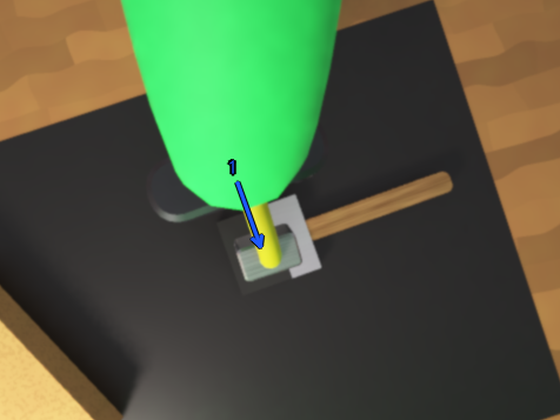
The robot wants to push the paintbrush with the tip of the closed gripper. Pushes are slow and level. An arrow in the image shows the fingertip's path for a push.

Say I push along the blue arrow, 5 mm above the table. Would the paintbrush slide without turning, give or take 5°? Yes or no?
No
